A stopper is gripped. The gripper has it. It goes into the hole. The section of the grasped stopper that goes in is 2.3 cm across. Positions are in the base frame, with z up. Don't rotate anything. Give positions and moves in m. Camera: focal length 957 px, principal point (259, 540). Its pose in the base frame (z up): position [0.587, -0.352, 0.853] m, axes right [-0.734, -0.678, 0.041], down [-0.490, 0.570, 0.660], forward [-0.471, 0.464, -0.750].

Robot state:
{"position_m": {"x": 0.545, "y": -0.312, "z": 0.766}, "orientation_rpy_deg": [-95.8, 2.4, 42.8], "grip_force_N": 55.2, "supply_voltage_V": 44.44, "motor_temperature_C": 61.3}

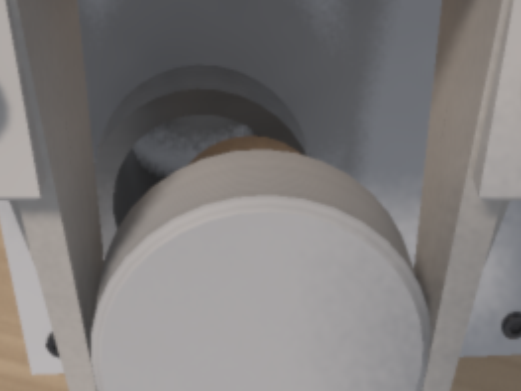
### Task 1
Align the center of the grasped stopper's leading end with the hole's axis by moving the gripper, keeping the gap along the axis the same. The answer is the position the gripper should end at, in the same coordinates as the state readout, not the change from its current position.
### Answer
{"x": 0.547, "y": -0.305, "z": 0.766}
